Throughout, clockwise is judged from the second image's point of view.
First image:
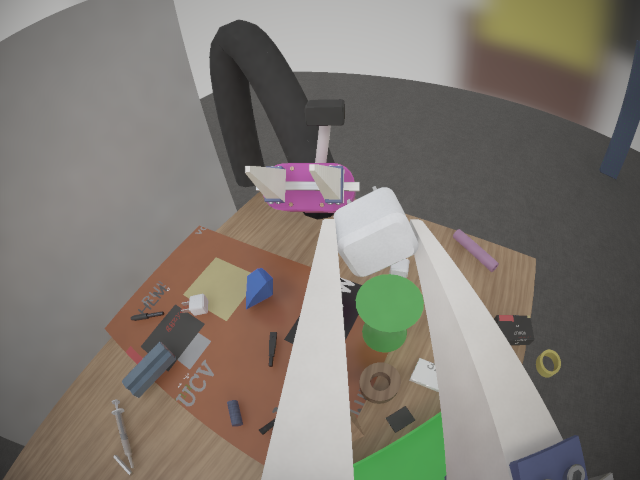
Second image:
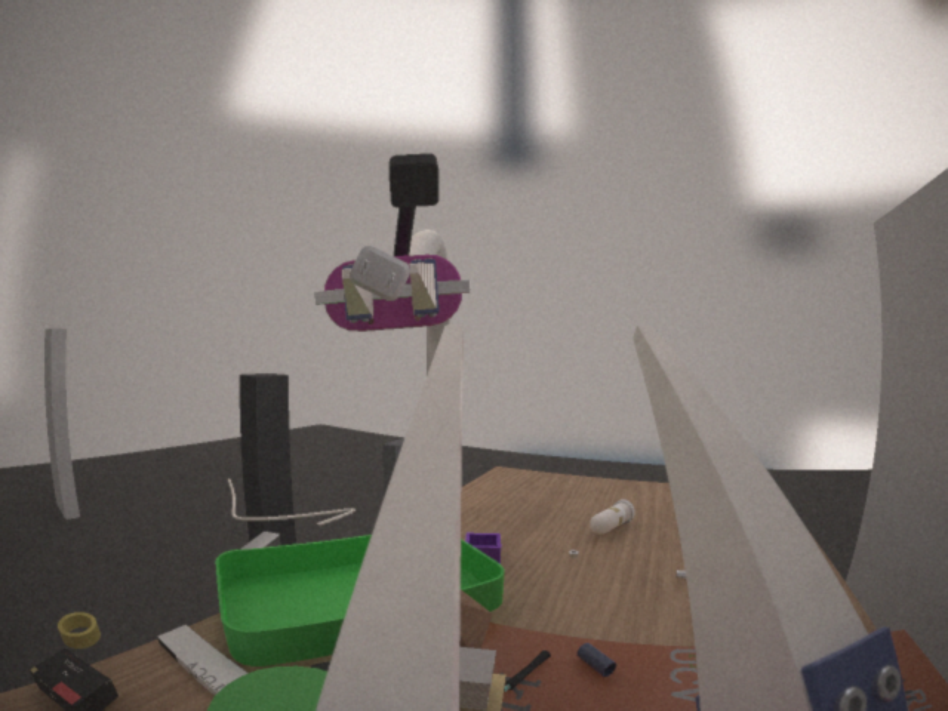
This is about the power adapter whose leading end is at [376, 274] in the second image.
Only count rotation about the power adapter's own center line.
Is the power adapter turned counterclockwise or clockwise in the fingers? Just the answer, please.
clockwise
